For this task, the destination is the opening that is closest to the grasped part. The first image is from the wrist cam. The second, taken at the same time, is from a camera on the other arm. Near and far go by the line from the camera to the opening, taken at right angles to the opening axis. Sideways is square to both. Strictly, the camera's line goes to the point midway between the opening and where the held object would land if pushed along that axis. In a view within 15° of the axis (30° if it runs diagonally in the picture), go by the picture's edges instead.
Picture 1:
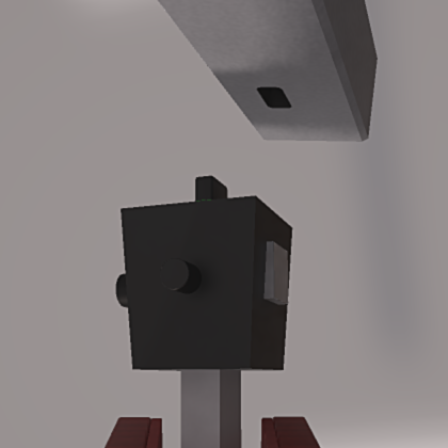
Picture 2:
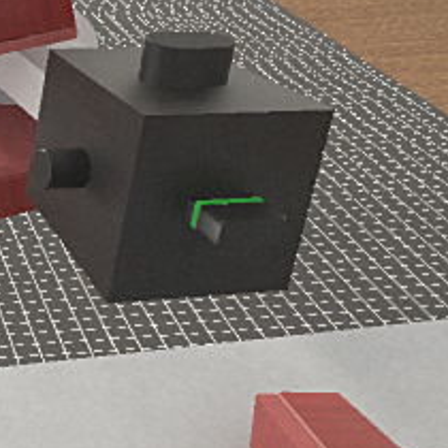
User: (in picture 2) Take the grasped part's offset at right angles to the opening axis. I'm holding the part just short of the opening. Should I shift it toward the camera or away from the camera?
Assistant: I should shift it away from the camera.
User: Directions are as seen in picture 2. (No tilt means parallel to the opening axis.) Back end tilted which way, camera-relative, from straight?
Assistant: Away from the camera.
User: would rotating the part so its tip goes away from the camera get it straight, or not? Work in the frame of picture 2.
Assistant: yes
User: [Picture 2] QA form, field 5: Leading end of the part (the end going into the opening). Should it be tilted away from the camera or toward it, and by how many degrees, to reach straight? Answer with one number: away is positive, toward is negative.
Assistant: 5.3°
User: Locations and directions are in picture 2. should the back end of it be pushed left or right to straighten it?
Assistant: right
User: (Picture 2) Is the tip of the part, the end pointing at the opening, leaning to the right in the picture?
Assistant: Yes
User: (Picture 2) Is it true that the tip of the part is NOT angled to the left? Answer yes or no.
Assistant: yes
